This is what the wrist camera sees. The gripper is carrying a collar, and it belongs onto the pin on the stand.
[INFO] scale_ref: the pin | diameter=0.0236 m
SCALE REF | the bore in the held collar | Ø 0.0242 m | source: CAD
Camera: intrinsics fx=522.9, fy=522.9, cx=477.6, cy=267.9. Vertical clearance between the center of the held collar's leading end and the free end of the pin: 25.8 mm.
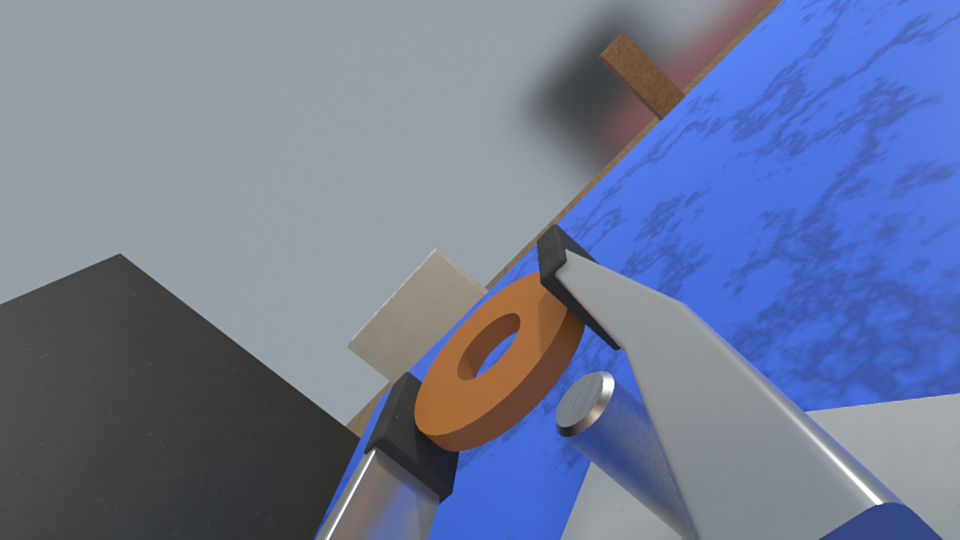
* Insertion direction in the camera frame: [0.74, 0.65, 0.16]
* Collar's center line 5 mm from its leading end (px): [493, 350]
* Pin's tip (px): [579, 398]
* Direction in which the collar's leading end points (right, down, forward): [0.68, 0.68, 0.27]
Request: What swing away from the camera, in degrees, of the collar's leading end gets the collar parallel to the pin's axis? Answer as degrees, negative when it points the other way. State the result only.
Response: -7
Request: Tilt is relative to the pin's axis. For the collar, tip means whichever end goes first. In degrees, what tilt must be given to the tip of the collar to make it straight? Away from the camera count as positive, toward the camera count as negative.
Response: -7°
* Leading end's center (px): [505, 361]
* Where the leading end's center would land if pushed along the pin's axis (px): [569, 416]
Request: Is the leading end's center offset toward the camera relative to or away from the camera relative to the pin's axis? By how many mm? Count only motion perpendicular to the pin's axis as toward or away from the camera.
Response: Toward, 2.5 mm
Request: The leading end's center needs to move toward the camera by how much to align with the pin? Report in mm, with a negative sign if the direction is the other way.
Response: -2.5
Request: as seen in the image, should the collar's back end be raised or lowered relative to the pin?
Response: it should be lowered.
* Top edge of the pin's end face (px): [599, 373]
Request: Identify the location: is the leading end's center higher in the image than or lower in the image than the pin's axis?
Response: Lower
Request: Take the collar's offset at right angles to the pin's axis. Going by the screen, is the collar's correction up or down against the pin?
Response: The correction is up on the screen.
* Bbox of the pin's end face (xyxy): [555, 372, 603, 426]
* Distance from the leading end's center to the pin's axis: 6.3 mm
